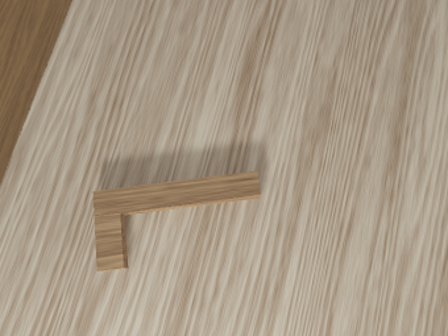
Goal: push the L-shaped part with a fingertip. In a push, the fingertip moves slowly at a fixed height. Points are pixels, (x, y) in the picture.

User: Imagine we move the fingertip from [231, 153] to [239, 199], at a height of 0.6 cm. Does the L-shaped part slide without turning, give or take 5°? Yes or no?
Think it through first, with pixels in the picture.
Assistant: In the picture, it goes mostly down.
The center of mass is at [162, 206].
The push's line passes right of the center of mass.
Pushing down, right of the center of mass, turns it clockwise.
Answer: No
